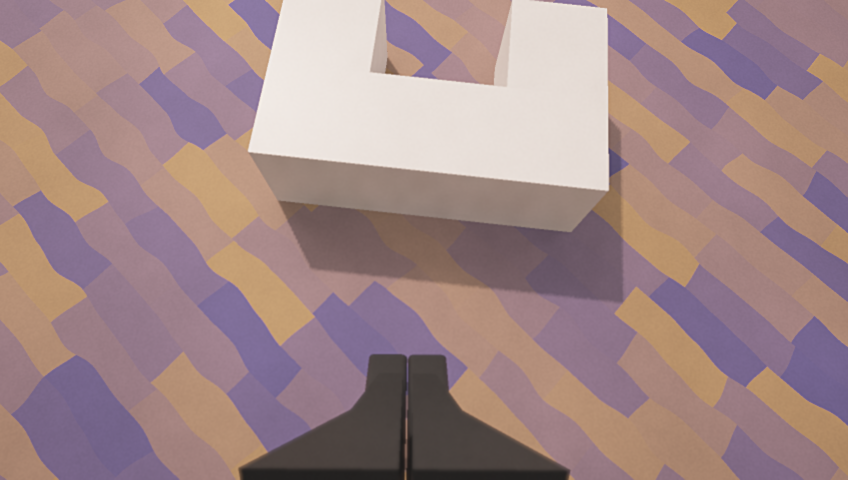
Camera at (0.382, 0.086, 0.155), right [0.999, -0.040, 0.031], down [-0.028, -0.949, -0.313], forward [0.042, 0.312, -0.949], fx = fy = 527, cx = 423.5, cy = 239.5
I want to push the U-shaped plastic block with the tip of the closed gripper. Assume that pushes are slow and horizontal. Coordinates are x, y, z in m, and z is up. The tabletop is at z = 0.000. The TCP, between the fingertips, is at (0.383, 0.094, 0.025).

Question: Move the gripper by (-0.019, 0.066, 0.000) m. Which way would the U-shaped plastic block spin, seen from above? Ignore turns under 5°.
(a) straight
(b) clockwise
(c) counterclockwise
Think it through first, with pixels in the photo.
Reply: The push goes from (407, 378) to (332, 135).
In the photo, it goes mostly up.
The center of mass is at (434, 119). Projected to the push's height, it's at (436, 101).
The push's line passes left of the center of mass.
Pushing up, left of the center of mass, turns it clockwise.
Answer: b
